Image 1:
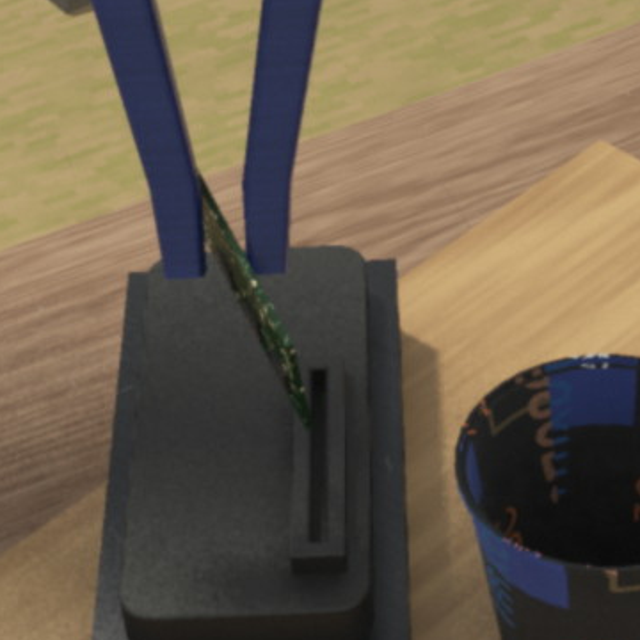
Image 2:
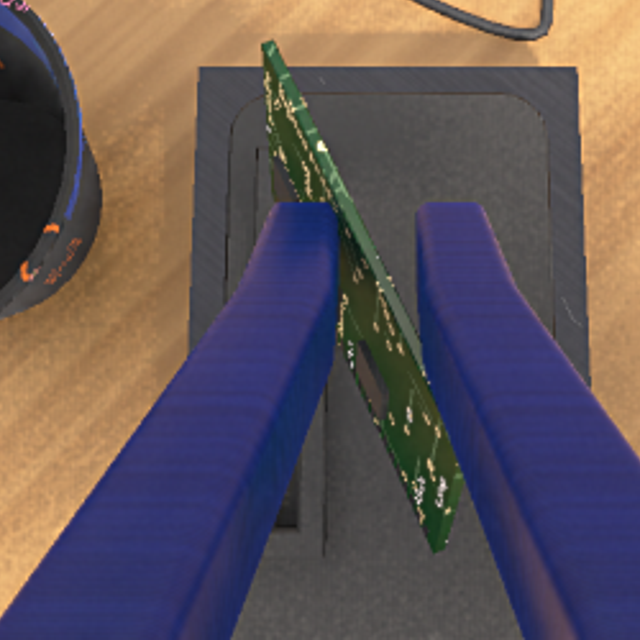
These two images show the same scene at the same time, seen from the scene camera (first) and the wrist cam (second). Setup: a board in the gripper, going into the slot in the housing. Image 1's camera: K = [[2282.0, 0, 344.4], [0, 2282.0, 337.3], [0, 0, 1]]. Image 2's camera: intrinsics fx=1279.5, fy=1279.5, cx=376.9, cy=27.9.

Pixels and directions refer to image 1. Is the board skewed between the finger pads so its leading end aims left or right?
Right
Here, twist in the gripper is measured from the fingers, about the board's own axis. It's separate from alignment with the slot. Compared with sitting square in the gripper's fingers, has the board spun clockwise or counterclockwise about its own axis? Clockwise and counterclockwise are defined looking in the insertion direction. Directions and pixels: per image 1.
Counterclockwise
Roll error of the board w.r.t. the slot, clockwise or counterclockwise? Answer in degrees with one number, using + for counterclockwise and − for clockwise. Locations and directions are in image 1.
24
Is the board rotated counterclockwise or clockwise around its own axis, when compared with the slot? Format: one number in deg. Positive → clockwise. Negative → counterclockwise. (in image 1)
-24
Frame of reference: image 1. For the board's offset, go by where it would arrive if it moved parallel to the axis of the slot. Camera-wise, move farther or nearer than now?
Nearer
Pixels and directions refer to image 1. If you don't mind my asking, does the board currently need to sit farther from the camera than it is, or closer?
closer
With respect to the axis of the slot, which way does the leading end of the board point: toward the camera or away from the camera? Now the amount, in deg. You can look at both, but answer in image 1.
Away, 21°
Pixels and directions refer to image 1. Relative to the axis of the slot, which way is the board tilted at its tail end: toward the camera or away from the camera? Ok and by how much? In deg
Toward, 21°
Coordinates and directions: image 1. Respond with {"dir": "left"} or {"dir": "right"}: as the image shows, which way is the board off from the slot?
{"dir": "left"}
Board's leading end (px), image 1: x=256, y=329
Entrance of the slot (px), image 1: x=318, y=450
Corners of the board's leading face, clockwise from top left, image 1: x=204, y=239, x=211, y=236, x=311, y=424, x=304, y=427
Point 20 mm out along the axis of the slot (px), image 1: x=311, y=386
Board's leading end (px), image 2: x=351, y=358
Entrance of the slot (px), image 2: x=288, y=344
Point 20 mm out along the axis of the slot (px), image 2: x=279, y=341
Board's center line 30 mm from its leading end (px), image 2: x=355, y=261
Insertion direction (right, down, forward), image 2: [0.00, 0.26, 0.97]
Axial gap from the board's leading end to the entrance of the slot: 35.6 mm
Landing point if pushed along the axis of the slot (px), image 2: x=355, y=361
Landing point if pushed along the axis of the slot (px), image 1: x=270, y=444
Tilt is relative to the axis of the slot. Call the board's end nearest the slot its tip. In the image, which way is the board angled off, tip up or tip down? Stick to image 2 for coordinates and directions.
Tip down
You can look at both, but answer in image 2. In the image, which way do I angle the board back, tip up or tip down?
Tip up
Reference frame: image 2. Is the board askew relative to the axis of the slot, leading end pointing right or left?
Left
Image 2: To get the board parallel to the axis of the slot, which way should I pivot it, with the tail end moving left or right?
Left
